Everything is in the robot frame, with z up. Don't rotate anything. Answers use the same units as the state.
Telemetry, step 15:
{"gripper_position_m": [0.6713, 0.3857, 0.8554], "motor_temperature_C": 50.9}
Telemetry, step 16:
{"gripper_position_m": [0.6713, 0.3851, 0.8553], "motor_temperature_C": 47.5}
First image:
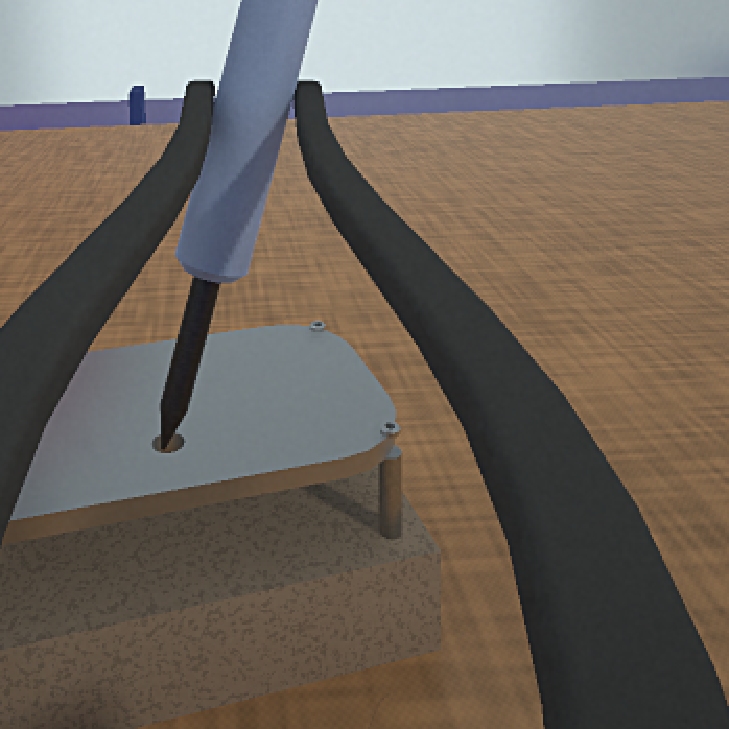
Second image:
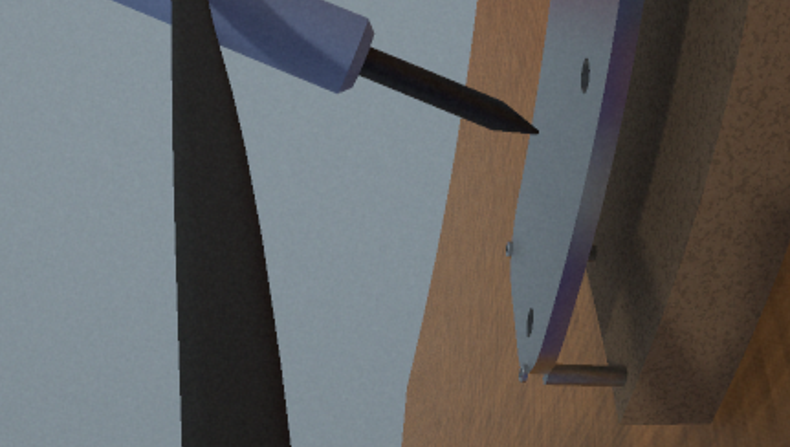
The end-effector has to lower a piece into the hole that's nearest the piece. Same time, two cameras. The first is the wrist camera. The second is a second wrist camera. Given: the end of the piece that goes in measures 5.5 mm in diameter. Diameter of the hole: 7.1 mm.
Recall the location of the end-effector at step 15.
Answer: [0.6713, 0.3857, 0.8554]
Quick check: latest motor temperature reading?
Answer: 47.5 C
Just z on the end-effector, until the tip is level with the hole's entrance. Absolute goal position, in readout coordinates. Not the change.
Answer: [0.6713, 0.3851, 0.8433]
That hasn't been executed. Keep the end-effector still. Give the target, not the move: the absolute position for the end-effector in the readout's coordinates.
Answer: [0.6713, 0.3851, 0.8553]
